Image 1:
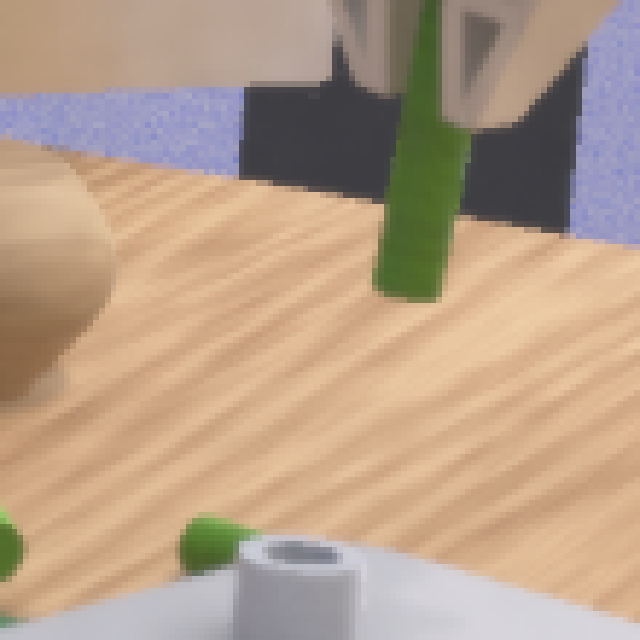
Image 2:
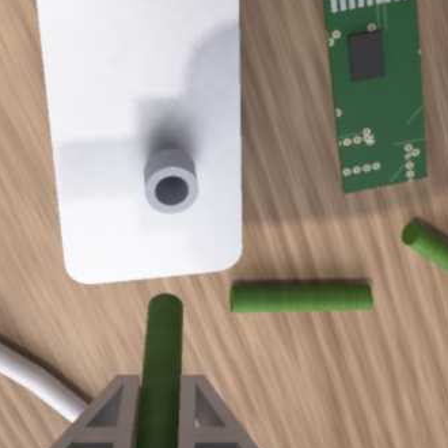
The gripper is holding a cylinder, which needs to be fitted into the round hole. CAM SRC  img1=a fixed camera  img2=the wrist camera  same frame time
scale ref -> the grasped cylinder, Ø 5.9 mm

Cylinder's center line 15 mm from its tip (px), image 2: [161, 386]
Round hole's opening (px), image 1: [302, 553]
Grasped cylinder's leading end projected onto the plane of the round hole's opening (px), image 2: [159, 223]
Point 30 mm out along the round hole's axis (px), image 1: [334, 198]
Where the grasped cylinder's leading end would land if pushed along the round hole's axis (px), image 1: [381, 547]
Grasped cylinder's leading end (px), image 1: [406, 290]
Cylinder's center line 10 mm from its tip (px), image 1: [427, 173]
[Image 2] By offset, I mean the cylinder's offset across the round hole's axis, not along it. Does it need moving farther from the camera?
No.
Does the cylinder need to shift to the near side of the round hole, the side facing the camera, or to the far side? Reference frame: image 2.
near
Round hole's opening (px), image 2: [171, 190]
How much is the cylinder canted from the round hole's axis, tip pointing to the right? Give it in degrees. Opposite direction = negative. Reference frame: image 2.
6
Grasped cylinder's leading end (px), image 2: [165, 307]
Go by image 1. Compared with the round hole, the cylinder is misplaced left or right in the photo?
Right
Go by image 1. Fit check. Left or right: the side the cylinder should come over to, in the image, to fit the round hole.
Left
